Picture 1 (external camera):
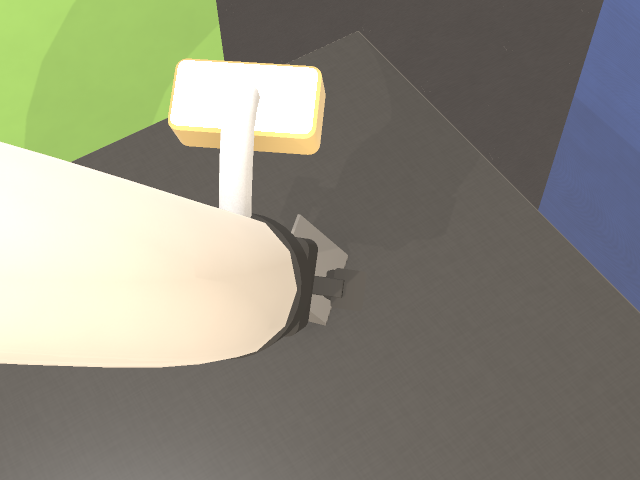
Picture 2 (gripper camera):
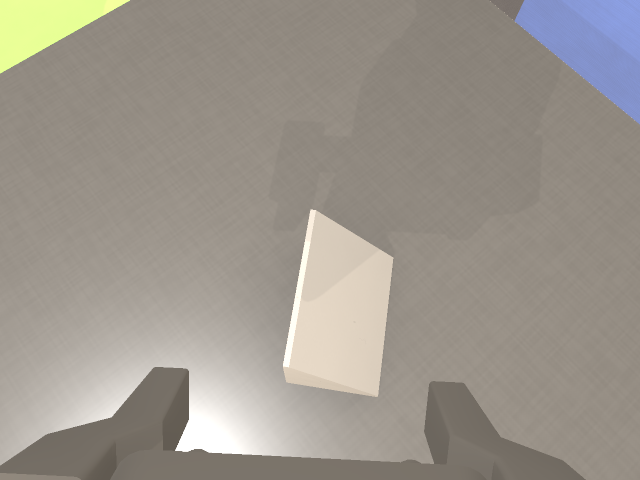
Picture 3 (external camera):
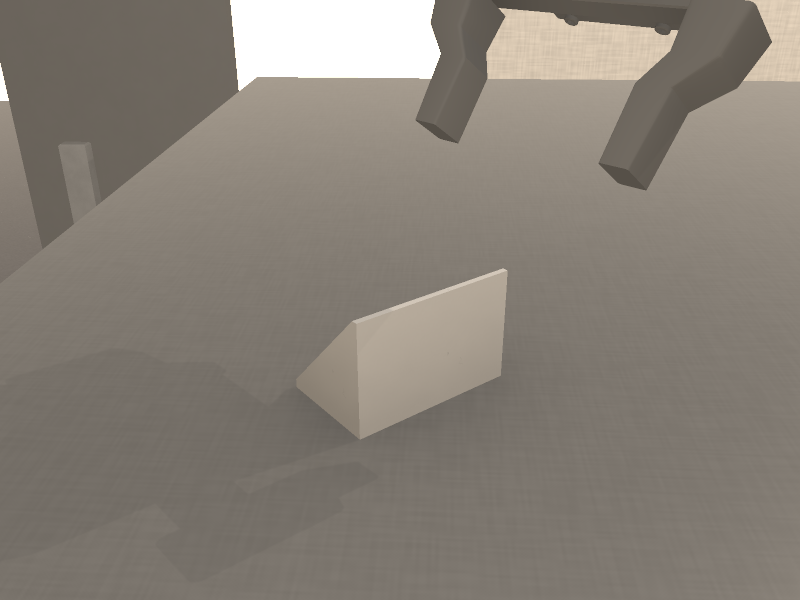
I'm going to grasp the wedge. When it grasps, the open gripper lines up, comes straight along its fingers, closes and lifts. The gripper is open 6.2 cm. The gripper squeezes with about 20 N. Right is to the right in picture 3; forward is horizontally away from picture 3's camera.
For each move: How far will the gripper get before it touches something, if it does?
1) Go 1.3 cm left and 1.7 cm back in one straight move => All the way
